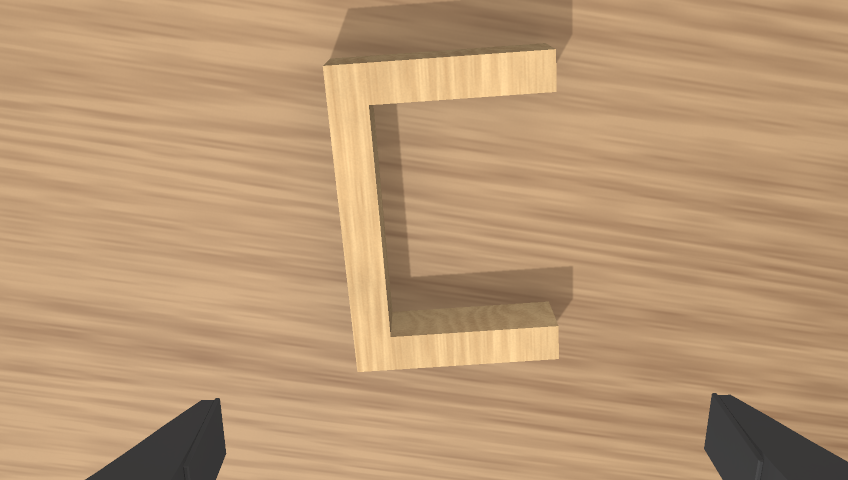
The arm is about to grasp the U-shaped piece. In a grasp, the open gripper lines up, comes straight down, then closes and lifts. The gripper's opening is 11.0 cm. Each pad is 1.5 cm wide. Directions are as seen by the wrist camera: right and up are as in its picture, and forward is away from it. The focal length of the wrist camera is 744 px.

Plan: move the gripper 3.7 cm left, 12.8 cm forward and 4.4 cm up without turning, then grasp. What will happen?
The fingers miss it, and close on air.

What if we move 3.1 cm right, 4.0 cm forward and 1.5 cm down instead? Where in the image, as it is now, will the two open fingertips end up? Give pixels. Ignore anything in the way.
(372, 443) and (764, 439)

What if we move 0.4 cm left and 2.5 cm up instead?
(205, 314) and (689, 309)

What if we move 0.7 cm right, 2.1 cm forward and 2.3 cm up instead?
(274, 316) and (704, 312)
